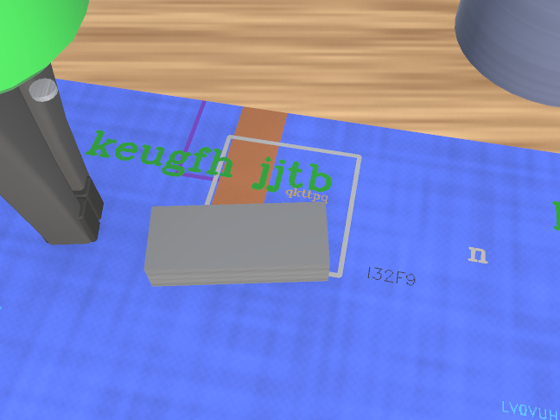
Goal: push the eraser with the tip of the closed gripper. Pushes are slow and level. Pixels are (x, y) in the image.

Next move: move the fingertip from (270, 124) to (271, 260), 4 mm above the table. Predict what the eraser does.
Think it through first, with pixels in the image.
In the image, it goes mostly down.
The center of mass is at (239, 243).
The push's line passes right of the center of mass.
Pushing down, right of the center of mass, turns it clockwise.
Answer: It slides, and turns clockwise by about 40° (seen from above).
